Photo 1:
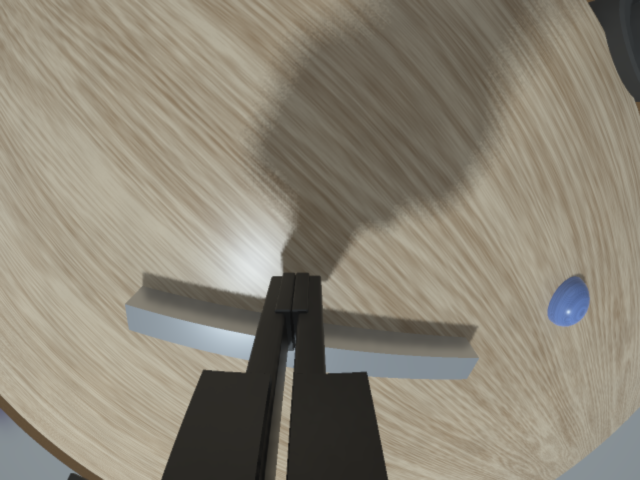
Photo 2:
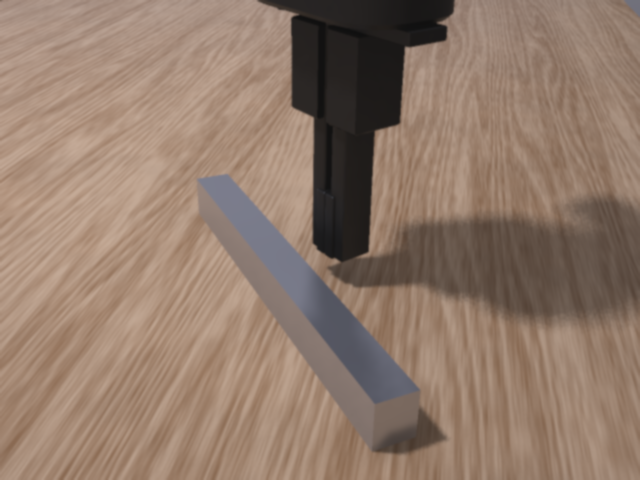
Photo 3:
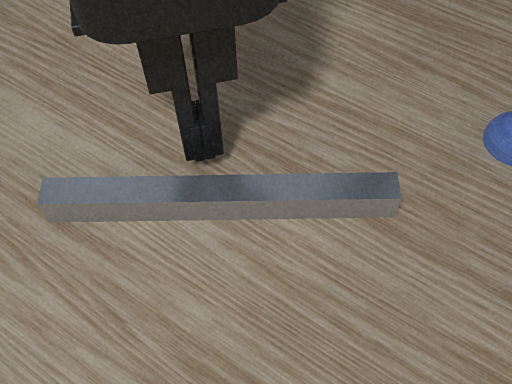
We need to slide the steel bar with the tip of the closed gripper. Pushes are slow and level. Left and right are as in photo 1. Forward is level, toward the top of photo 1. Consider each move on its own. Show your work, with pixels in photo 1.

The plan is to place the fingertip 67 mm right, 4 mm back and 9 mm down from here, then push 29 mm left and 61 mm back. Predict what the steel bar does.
Center of mass: (307, 344)
Path: (421, 286) to (361, 371)
Looking along the push, its line passes 42 mm left of the center of mass.
Pushing on the left turns it clockwise.
Answer: It slides, and turns clockwise by about 20° (seen from above).

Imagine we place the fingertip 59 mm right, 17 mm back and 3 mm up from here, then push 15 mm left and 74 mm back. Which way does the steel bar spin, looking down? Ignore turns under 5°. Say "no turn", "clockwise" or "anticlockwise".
Center of mass: (307, 344)
Path: (409, 319) to (369, 409)
Looking along the push, its line passes 49 mm left of the center of mass.
Pushing on the left turns it clockwise.
Answer: clockwise

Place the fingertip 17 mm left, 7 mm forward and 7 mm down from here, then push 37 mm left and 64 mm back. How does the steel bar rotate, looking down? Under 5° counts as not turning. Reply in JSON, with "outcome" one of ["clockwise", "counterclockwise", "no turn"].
Center of mass: (307, 344)
Path: (263, 273) to (216, 363)
Looking along the push, its line passes 40 mm right of the center of mass.
Pushing on the right turns it counterclockwise.
Answer: {"outcome": "counterclockwise"}

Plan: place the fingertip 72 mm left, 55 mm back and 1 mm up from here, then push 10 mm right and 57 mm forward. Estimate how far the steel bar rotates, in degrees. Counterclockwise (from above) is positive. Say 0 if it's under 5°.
Center of mass: (307, 344)
Path: (185, 365) to (178, 285)
Looking along the push, its line passes 72 mm left of the center of mass.
Pushing on the left turns it clockwise.
Answer: -21

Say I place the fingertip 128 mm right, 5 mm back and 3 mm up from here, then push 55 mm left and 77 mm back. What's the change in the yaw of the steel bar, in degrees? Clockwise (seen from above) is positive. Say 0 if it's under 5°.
Center of mass: (307, 344)
Path: (519, 292) to (412, 397)
Looking along the push, its line passes 82 mm left of the center of mass.
Pushing on the left turns it clockwise.
Answer: 23
